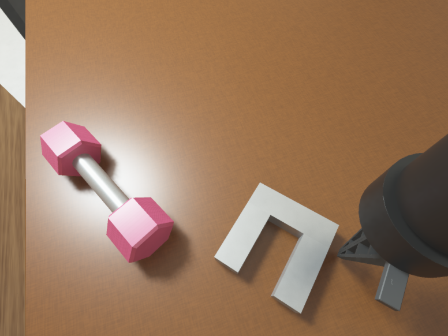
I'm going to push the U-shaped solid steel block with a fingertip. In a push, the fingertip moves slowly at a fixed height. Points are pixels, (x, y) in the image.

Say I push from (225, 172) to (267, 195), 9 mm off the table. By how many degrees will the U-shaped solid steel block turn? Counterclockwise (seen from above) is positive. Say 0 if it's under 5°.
-9

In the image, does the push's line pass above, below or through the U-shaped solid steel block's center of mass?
Above it

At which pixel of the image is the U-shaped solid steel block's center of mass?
(278, 238)
